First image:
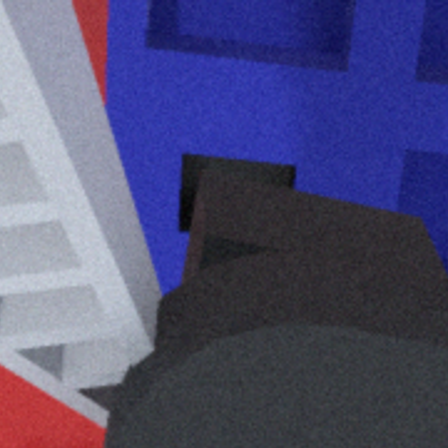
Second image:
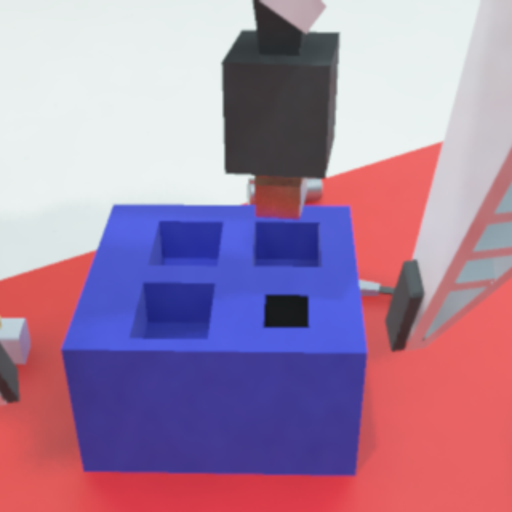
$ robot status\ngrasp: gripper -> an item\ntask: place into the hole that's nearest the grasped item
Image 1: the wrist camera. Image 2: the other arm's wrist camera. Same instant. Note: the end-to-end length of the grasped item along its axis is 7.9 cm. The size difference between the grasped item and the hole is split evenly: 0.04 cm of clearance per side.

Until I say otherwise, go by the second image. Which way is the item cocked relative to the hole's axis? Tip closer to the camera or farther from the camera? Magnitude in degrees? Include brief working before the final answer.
If it were straight, the item would be seen about 65° from end-on
It's seen about 67° from end-on
Its tail end leans 67 - 65 = 2° farther from the camera, so its tip points closer to the camera
Answer: Closer, 2°

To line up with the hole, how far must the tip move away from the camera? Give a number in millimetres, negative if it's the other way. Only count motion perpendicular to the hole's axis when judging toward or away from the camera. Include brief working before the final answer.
The second image: tip at [281, 206], hole at [286, 310]
The first image: tip at [286, 250], hole at [236, 198]
Let g be the gap along the axis, d the offset away from the second image's camera, and s the offset to the right in the second image
s ≈ -1.8 mm
In the second image it looks 26.1 mm out along the axis: 0.86 g + 0.52 d = 26.1
In the first image it looks 6.4 mm across the axis (right is positive): 0.99 d - 0.12 s = 6.4
Solving: g = 26.6 mm, d = 6.2 mm
Answer: -6.2

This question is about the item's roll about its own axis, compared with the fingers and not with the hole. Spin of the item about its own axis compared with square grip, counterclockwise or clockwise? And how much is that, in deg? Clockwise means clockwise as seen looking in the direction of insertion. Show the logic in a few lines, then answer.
Across its tip, its midline runs from [260, 204] to [302, 207]
Square in the fingers, that would run from [260, 207] to [301, 204]
So it's rolled about 20° clockwise
Answer: Clockwise, 20°

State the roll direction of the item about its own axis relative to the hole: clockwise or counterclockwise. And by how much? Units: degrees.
Clockwise, 7°
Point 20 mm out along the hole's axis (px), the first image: [238, 241]
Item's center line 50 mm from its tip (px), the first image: [317, 406]
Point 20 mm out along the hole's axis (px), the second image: [287, 242]
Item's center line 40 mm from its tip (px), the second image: [283, 34]
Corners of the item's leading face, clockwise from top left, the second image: [264, 192], [305, 195], [299, 219], [256, 217]
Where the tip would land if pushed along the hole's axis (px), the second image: [280, 298]
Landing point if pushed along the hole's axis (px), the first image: [279, 191]
